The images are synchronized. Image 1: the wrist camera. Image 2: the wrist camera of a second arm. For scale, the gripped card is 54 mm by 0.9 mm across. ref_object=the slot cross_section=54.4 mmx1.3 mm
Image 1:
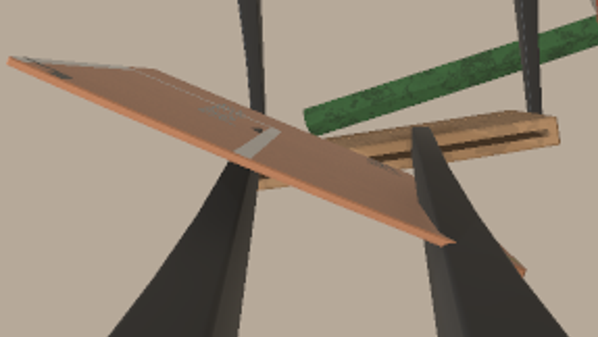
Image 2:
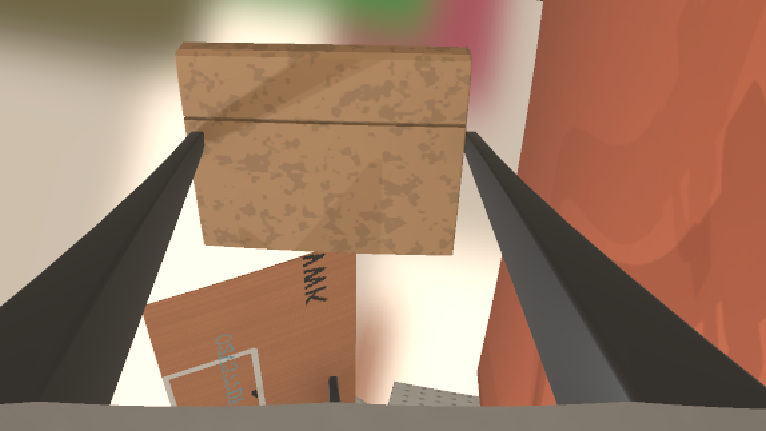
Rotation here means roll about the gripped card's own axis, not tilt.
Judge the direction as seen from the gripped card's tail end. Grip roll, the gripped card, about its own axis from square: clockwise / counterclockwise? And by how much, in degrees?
Clockwise, 22.5°
